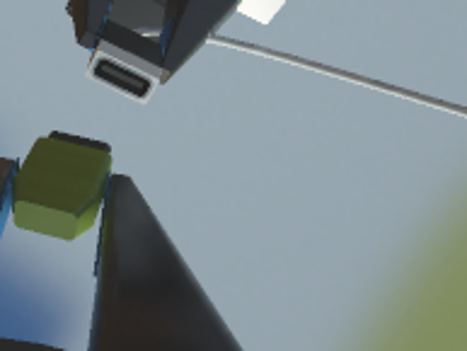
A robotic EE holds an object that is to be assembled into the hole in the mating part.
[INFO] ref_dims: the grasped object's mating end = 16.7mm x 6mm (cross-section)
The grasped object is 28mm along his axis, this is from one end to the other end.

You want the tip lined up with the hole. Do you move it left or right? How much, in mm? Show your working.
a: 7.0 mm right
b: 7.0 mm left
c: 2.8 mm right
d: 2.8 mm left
Tip at [79, 145], hole at [122, 78]
Gap along the axis ≈ 28.2 mm
Pushed straight in, it lands at [94, 90]
Its miss has a component of 23.5 px left
Scale that way ≈ 3.35 px/mm
Offset = 23.5 / 3.35 = 7.0 mm
=> a

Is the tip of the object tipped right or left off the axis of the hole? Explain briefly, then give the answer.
Tip at [79, 145]
20 mm back along its center line: [56, 196]
If it were straight, that would be at [66, 196]
The difference has a component of 9.5 px left
At about 4.3 px/mm, that's 9.5 / 4.3 = 2.2 mm
Its rear end leans asin(2.2 / 20) = 6° that way, so its tip points right
=> Right

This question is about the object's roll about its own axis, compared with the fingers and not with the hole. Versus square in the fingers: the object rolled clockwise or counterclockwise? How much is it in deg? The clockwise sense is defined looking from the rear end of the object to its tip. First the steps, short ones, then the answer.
Across its tip, its midline runs from [49, 138] to [110, 152]
Square in the fingers, that would run from [49, 138] to [110, 152]
So it's rolled about 0°
=> 0°

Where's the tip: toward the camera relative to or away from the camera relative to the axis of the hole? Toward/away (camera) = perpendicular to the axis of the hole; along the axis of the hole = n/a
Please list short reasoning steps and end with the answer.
Tip at [79, 145], hole at [122, 78]
Gap along the axis ≈ 28.2 mm
Pushed straight in, it lands at [94, 90]
Its miss has a component of 18.5 px away from the camera
Scale that way ≈ 2.93 px/mm
Offset = 18.5 / 2.93 = 6.3 mm
=> Away

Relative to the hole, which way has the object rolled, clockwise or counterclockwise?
Counterclockwise

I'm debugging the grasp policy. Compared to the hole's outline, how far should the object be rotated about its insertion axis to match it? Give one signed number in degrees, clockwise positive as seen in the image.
19°

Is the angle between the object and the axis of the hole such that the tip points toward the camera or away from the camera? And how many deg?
2° toward

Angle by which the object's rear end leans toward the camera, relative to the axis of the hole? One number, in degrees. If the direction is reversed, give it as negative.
-2

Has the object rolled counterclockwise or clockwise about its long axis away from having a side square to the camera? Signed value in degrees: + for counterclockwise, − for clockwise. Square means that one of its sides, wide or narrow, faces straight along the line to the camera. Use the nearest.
+15

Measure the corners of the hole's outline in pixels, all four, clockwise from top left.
[100, 57], [152, 82], [142, 98], [91, 74]

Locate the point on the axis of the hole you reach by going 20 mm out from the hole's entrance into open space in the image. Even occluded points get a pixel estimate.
[114, 114]

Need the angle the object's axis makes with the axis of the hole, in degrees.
7

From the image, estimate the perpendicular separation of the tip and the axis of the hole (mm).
9.4
